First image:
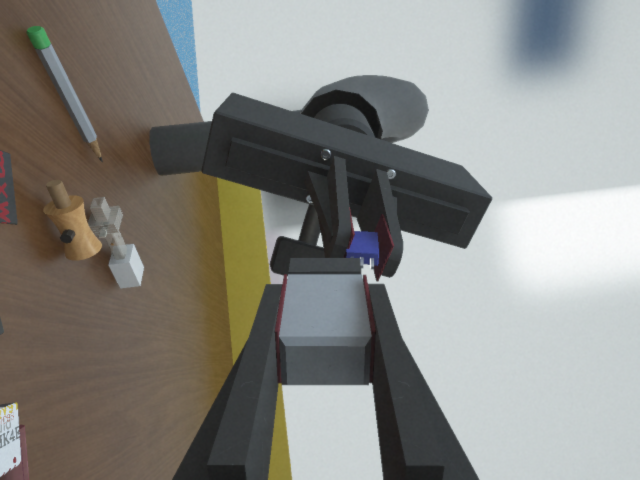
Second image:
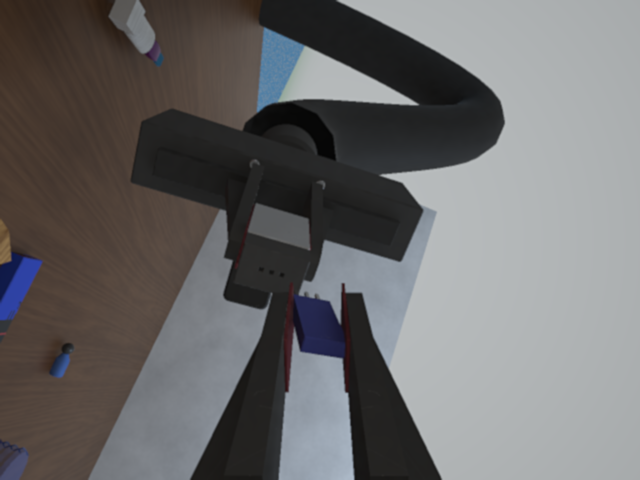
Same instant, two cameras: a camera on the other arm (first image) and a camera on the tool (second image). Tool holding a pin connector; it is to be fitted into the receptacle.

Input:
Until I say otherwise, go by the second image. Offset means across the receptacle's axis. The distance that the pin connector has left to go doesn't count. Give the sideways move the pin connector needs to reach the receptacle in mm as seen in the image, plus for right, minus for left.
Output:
-11.5 mm

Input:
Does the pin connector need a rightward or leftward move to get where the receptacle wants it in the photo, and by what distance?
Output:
Leftward, 11.5 mm

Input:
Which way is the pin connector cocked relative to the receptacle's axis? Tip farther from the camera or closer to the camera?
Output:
Farther

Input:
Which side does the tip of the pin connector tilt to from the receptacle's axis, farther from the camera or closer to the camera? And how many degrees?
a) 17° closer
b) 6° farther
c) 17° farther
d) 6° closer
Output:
b

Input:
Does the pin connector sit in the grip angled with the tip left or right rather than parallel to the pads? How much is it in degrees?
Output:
9° left

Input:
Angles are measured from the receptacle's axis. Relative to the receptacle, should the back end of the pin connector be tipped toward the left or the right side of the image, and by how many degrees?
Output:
Toward the left side, 7 degrees

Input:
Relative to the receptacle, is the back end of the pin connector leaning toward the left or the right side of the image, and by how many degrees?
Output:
Toward the right side, 7 degrees

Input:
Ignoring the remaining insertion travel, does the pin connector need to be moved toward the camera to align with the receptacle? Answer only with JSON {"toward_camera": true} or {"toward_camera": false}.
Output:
{"toward_camera": true}

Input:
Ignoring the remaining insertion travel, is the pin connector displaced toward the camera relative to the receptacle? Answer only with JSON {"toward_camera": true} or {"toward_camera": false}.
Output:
{"toward_camera": false}

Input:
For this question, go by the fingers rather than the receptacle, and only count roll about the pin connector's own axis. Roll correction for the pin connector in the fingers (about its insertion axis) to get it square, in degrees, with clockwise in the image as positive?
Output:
-15°

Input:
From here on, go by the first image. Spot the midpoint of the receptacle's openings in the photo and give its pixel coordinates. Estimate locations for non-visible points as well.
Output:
(325, 277)

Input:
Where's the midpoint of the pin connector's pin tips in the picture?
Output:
(361, 267)

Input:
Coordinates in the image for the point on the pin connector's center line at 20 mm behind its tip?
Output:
(362, 248)

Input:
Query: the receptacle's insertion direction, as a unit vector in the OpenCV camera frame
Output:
[-0.01, 0.42, -0.91]

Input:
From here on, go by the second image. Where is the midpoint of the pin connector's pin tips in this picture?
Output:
(306, 293)

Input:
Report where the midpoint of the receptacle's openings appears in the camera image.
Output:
(271, 272)

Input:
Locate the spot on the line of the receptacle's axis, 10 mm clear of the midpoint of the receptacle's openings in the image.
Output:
(269, 286)

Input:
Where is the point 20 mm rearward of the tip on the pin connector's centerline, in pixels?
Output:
(315, 321)

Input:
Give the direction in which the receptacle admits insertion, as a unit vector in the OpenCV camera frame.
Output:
[-0.04, -0.38, 0.93]

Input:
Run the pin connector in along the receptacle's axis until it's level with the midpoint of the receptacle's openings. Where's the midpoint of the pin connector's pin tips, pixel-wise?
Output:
(305, 286)

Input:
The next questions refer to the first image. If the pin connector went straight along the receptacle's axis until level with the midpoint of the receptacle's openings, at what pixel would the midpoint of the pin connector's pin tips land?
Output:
(362, 273)
